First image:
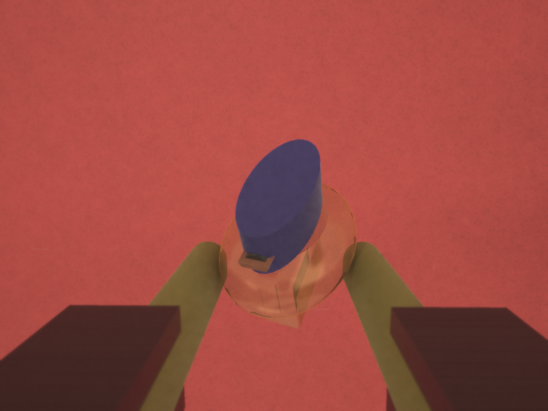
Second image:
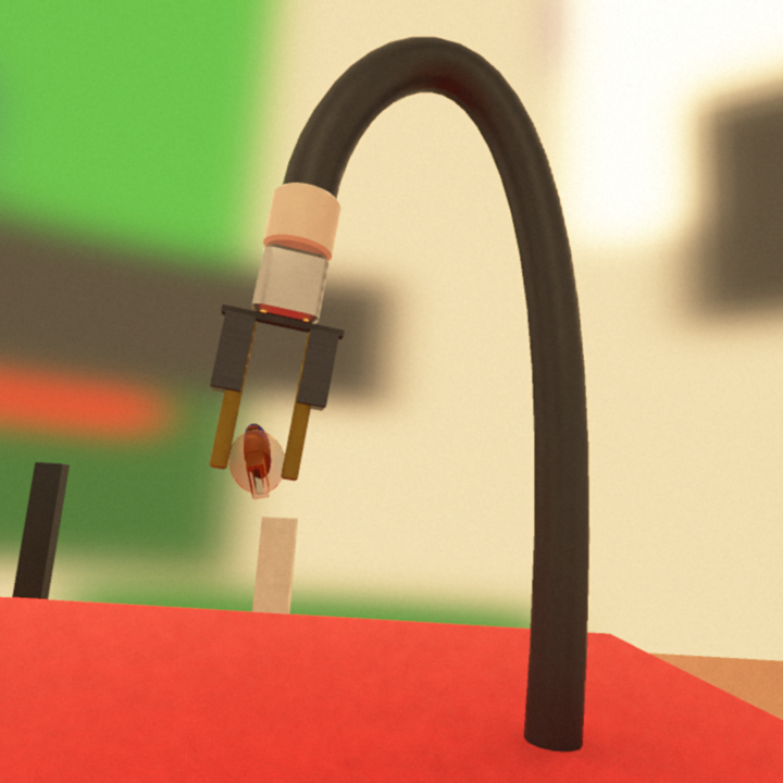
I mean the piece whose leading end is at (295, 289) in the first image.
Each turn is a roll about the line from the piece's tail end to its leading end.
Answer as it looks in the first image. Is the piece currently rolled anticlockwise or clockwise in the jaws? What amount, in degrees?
19° clockwise
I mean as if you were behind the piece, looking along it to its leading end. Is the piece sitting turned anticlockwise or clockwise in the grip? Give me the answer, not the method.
Clockwise
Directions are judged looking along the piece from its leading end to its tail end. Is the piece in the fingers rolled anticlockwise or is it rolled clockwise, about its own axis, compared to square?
Anticlockwise
